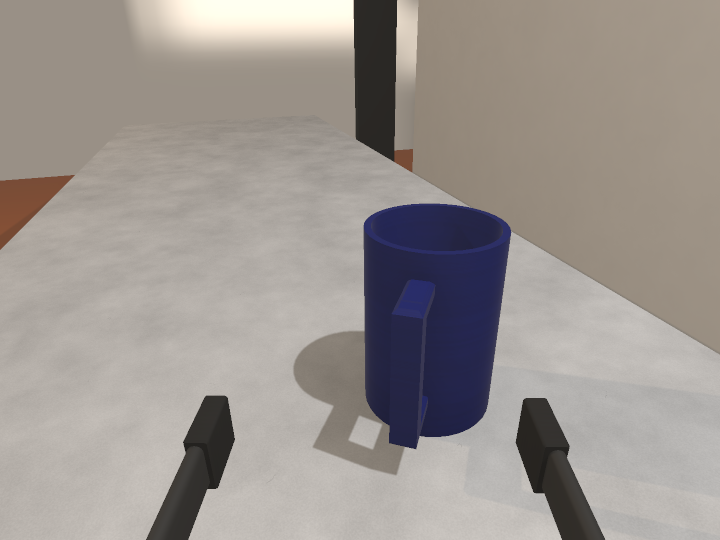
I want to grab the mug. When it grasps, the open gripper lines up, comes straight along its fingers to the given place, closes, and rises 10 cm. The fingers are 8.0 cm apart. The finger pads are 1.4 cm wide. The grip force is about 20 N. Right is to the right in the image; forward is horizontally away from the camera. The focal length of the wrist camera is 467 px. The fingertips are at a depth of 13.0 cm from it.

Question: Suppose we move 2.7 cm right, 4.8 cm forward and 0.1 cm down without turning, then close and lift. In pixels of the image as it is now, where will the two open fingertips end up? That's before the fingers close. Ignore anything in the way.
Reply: (336, 328) and (552, 328)

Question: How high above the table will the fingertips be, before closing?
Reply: 8.1 cm

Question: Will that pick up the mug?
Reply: No.

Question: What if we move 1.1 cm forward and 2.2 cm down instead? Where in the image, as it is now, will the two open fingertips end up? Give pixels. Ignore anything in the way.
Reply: (249, 444) and (498, 447)

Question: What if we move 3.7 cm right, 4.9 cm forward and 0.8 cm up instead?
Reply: (362, 305) and (582, 306)

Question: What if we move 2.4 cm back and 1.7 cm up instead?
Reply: (194, 437) and (563, 441)
